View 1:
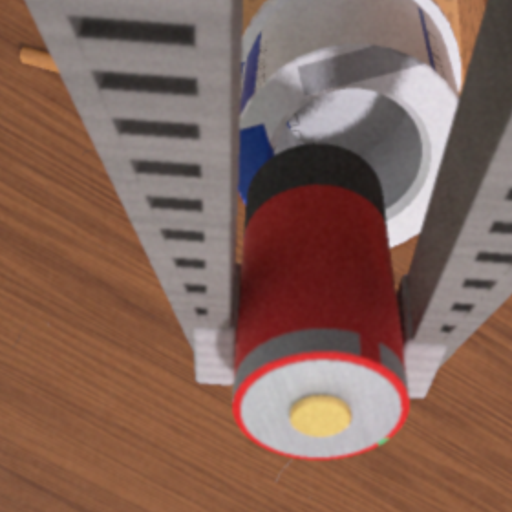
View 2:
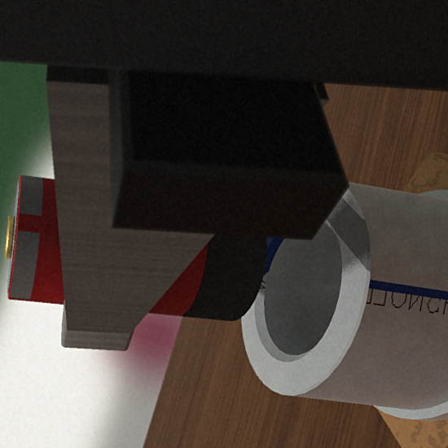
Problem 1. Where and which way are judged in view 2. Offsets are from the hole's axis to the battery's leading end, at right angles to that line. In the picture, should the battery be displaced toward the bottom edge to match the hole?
Yes
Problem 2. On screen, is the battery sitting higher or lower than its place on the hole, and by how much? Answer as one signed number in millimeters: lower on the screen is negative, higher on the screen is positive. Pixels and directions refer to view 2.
+3.4 mm
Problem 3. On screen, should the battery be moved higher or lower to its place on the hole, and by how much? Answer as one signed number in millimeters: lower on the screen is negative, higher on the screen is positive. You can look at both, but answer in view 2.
-3.4 mm
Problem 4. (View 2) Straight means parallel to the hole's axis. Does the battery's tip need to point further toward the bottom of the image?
Yes
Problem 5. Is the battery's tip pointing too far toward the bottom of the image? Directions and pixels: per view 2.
No
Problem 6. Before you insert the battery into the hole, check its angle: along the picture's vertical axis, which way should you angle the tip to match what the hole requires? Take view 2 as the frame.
Down
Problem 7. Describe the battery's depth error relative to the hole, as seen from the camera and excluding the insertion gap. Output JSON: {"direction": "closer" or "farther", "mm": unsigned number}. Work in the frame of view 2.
{"direction": "farther", "mm": 6.0}
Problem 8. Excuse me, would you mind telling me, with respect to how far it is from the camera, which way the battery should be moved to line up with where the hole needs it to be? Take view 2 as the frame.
Nearer the camera
